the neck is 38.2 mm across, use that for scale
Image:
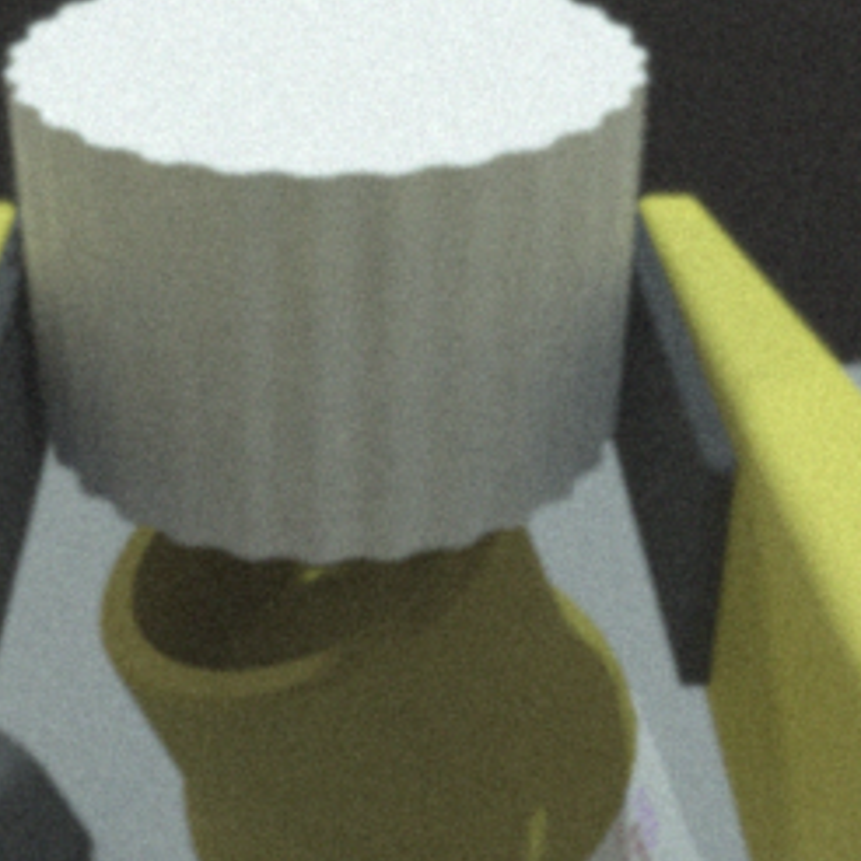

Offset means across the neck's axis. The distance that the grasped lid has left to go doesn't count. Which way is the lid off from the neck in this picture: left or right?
right
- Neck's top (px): [294, 537]
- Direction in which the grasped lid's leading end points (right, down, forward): [0.00, 0.87, 0.50]
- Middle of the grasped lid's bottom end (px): [332, 398]
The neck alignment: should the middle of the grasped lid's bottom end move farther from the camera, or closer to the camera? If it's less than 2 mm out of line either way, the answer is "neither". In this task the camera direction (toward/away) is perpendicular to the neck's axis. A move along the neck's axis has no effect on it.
Farther
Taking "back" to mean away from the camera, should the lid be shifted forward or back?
back
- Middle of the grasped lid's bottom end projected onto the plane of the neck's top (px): [408, 560]
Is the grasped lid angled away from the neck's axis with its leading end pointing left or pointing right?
Left
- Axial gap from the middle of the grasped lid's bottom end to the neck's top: 1.75 cm
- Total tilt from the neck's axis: 21 degrees
